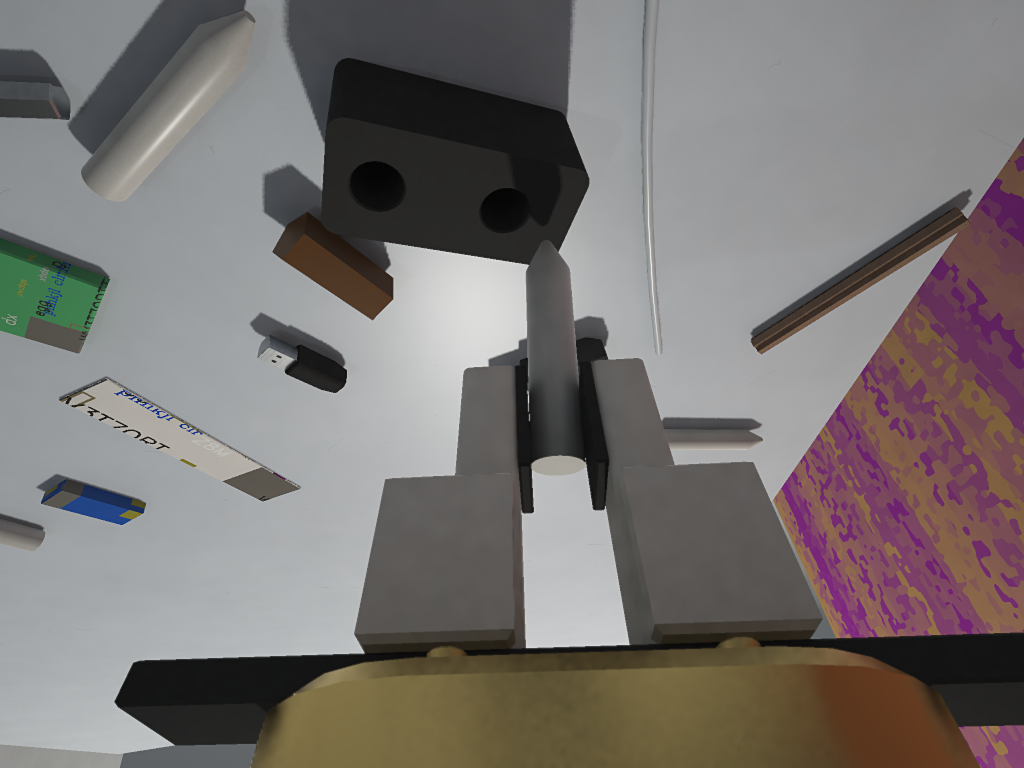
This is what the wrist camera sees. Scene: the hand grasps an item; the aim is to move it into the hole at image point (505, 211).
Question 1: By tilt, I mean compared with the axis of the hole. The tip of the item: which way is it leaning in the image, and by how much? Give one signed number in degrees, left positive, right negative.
-9°

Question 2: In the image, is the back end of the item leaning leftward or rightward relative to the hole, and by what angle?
Leftward, 9°

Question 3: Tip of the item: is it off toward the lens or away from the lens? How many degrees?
Toward the lens, 6°

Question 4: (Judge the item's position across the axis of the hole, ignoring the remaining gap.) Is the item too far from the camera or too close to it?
Too far from the camera, by 10.6 mm.

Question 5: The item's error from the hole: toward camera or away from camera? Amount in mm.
Away from camera, 10.6 mm.

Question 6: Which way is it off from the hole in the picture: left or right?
Right

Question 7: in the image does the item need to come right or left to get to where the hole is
left

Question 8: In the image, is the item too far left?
No
